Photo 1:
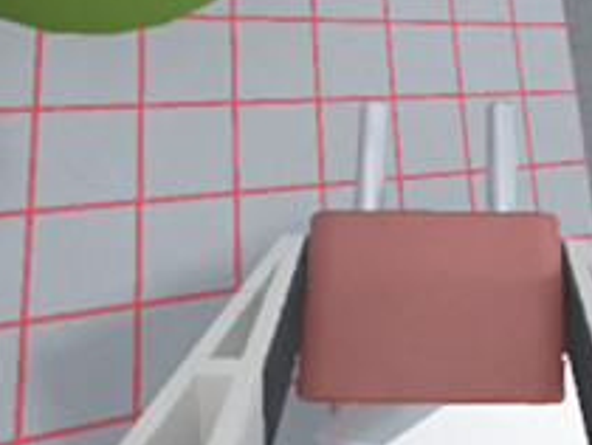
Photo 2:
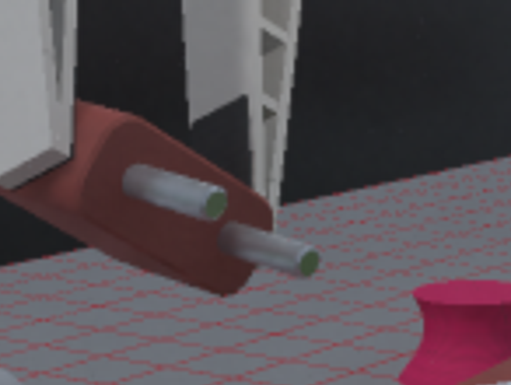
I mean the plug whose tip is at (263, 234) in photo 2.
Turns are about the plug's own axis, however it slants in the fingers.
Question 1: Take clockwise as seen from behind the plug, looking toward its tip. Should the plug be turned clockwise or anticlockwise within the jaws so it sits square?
Clockwise

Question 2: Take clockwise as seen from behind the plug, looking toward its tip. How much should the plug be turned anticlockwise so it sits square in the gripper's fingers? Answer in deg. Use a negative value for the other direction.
-3
